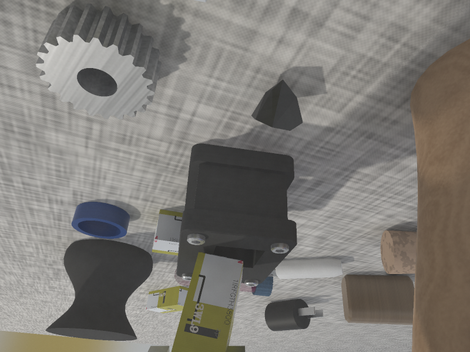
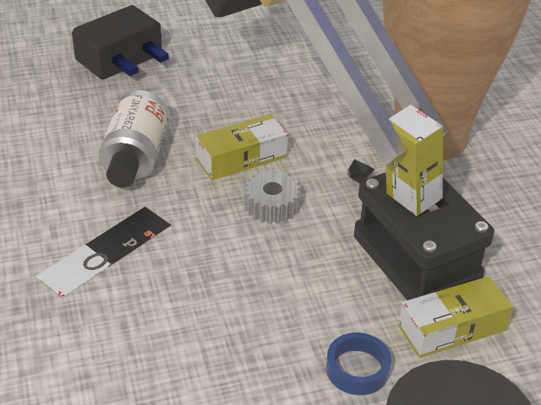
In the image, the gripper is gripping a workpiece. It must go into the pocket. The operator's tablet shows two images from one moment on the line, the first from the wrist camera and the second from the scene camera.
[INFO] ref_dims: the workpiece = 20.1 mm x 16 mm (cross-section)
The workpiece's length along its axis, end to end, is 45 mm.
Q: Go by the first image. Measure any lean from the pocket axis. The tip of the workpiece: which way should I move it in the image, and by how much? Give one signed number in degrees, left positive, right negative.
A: 8.9°
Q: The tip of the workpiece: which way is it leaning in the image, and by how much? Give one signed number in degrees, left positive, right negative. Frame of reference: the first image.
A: -8.9°
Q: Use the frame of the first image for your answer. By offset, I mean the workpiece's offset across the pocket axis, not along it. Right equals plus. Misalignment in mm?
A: -5.1 mm
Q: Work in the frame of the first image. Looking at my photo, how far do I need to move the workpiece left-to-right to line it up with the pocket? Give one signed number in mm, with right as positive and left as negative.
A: +5.1 mm
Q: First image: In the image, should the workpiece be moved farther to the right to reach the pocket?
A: Yes
